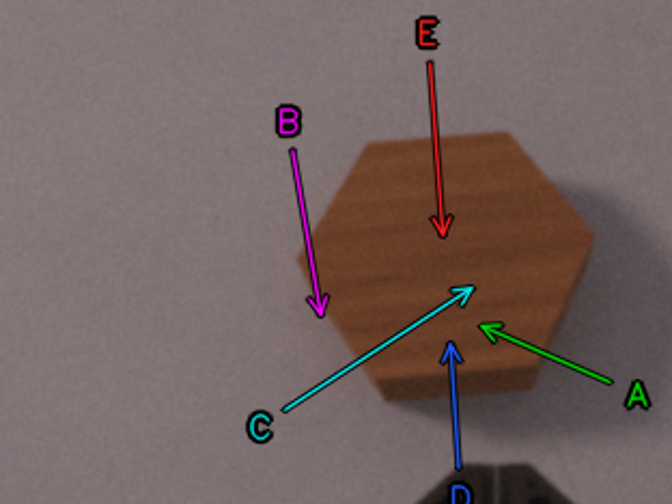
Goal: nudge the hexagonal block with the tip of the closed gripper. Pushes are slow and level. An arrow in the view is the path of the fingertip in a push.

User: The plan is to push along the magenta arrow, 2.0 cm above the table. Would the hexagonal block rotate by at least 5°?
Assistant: Yes
